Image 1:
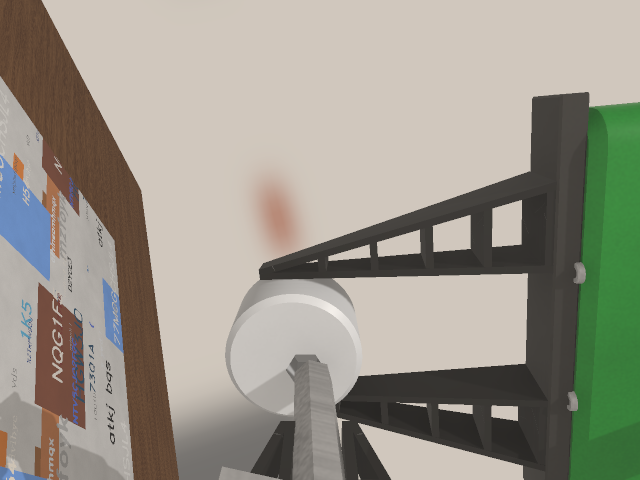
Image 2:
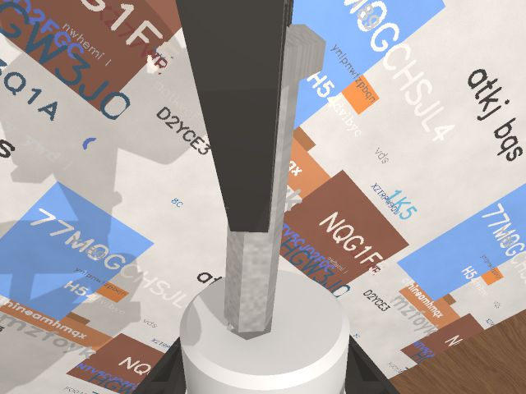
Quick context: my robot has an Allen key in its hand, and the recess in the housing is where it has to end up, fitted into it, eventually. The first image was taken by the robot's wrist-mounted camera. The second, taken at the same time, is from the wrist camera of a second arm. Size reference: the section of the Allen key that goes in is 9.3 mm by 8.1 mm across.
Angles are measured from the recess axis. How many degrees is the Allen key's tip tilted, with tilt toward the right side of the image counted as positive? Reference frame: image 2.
-5°
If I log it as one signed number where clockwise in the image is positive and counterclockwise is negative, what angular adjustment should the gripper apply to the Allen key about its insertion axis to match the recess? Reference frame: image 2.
-16°
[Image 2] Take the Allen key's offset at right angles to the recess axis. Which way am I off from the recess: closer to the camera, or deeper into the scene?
Closer to the camera.
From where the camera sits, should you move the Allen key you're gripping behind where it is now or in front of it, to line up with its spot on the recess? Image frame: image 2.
Behind
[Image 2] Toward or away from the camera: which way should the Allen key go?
Away from the camera
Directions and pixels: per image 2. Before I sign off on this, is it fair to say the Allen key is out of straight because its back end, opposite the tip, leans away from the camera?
No
